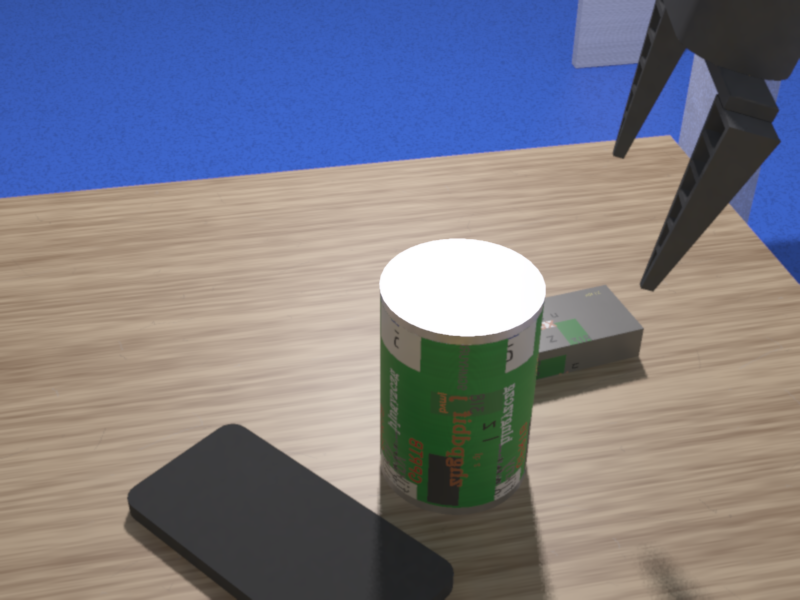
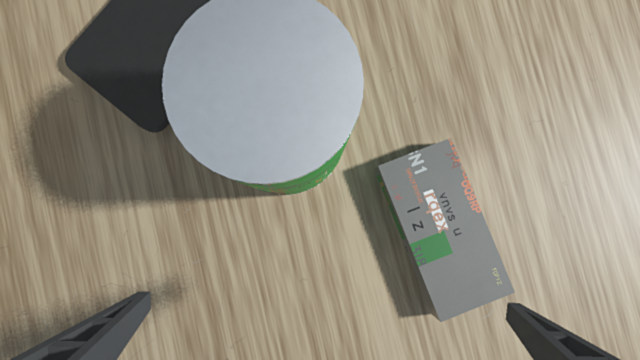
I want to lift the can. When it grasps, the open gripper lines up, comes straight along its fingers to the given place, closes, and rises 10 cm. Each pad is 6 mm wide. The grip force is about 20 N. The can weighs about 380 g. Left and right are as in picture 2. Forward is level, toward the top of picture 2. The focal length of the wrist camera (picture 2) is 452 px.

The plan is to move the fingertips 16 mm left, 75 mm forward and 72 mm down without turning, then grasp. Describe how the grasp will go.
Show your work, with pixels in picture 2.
Open fingertips: (176, 110) and (404, 117)
Their height above the table: 62 mm
Way in: clear.
The fingers overlap it by 51 mm from their tips.
Width at the pads: 73 mm
Once gripped, the pads press on it head-on.
Weight: about 380 g
Center of mass: (276, 115)
The pads can hold that.
Answer: It's held firmly, and lifts cleanly.

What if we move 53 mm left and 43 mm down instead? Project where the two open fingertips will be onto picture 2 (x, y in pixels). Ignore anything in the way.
(58, 279) and (329, 287)

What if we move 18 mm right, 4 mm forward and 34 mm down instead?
(230, 271) and (514, 279)
